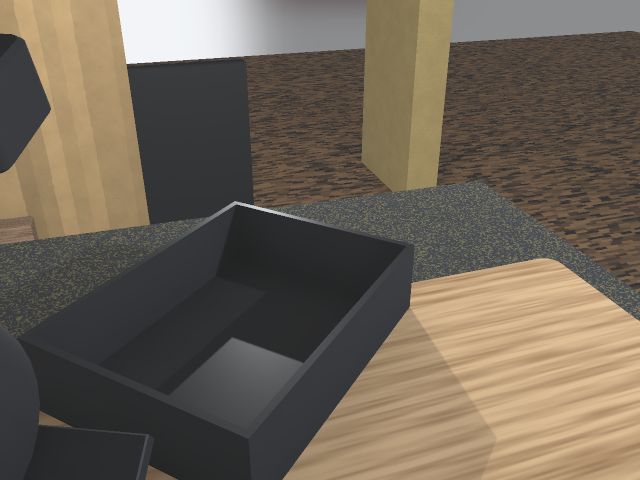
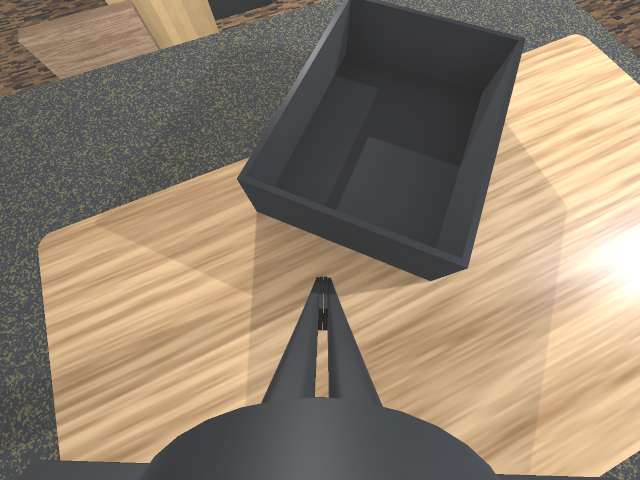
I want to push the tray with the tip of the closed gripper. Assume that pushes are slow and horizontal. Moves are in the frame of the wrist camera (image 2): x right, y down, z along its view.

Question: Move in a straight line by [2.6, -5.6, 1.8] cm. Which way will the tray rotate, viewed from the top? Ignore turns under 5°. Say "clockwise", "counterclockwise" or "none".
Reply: none
